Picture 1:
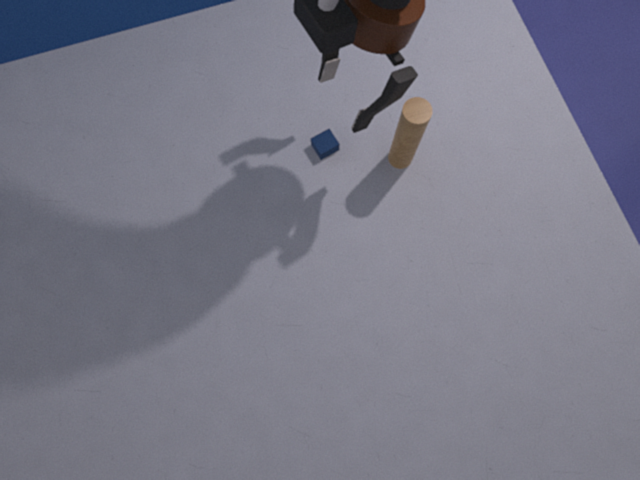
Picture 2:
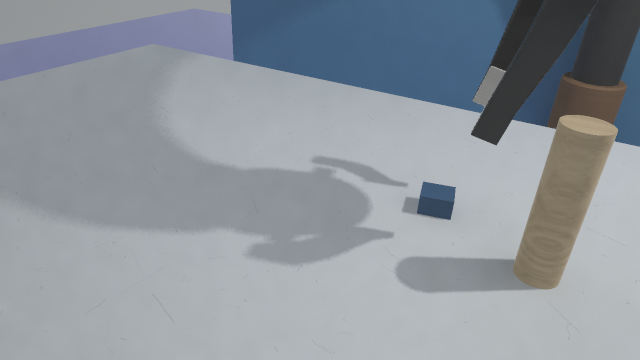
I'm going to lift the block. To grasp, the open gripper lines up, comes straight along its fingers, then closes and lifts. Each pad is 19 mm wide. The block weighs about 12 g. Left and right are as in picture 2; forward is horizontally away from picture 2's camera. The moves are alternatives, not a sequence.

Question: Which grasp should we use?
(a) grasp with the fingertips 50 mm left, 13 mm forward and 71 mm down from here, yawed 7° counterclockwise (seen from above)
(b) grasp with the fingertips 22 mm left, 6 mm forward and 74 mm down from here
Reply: (b)

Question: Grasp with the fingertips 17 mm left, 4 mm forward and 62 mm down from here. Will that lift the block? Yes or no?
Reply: No

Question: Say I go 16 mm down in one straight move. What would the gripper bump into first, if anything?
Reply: Nothing

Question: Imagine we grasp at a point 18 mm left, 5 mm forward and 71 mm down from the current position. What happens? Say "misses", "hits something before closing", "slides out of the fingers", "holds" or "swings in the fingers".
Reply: holds

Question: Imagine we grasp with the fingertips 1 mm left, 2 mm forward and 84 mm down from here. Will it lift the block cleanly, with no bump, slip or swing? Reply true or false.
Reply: false

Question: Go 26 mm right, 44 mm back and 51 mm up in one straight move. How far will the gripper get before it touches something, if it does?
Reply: All the way

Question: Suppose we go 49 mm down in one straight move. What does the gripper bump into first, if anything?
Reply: Nothing
